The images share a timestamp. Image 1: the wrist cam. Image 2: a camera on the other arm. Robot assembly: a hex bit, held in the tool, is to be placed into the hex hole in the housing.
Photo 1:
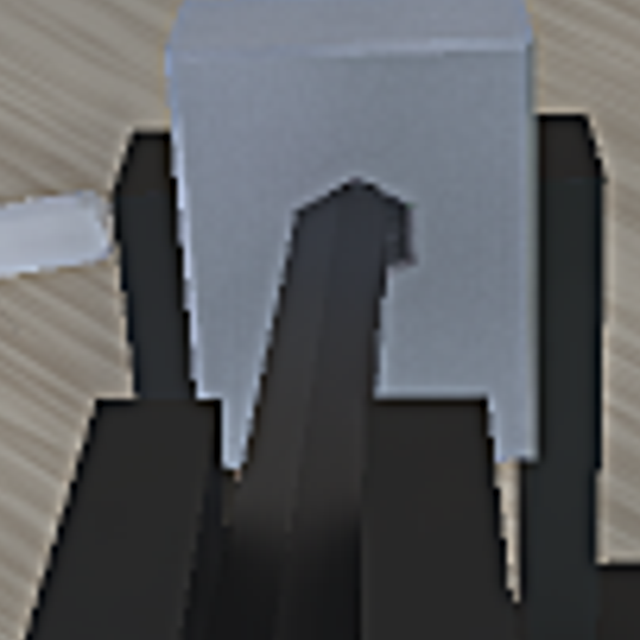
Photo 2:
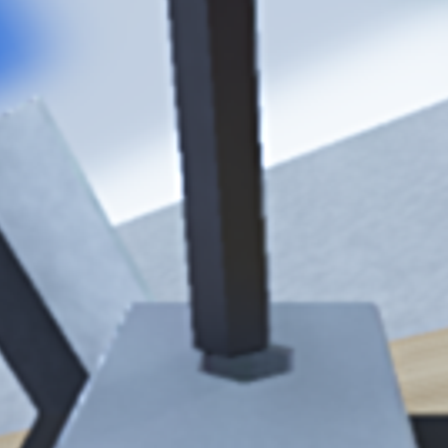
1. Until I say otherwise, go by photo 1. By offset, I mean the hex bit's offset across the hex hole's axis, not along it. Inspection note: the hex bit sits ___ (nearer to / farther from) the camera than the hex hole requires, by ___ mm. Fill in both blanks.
Nearer to, 1 mm
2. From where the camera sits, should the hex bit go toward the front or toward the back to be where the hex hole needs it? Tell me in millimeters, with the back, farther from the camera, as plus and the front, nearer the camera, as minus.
+1 mm
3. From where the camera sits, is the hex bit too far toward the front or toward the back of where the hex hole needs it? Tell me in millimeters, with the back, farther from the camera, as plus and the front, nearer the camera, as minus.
-1 mm
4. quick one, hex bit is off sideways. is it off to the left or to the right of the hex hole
to the left
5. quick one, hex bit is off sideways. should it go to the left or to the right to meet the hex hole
to the right
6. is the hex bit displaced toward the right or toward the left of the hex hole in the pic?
toward the left
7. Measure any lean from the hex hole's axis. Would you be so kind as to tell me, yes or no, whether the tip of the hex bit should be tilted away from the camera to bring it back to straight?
No
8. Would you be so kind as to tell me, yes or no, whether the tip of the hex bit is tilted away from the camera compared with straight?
Yes
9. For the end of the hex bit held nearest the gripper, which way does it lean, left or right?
left
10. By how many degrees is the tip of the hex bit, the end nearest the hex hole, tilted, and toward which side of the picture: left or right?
2° to the right
